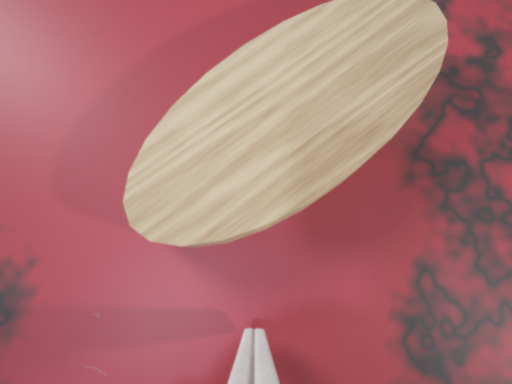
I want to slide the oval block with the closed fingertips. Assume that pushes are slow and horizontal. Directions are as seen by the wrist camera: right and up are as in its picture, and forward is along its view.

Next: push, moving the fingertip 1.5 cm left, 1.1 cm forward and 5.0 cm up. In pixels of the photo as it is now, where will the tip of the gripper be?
(217, 195)

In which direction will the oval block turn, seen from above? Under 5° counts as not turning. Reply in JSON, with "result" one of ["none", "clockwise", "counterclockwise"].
{"result": "clockwise"}

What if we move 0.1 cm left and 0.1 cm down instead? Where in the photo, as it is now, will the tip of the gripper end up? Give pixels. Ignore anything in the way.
(250, 336)
